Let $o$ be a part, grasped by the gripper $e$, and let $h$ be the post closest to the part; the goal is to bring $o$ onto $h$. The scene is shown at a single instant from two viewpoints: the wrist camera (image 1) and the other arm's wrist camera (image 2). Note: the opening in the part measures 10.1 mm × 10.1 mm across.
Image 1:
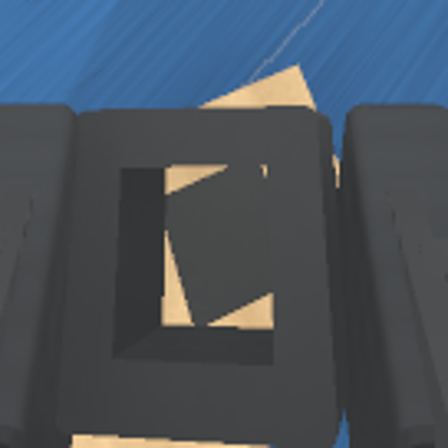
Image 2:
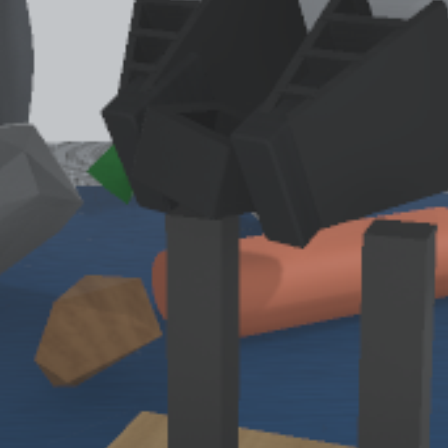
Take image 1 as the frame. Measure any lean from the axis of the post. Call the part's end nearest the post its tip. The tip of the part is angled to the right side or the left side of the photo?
It is angled to the right side.

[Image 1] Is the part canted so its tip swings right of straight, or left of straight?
Right

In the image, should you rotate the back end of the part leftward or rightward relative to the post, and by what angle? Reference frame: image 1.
Rightward, 13.9°

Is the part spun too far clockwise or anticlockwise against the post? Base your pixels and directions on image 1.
clockwise

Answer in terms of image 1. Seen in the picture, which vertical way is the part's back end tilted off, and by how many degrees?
Down, 5.1°
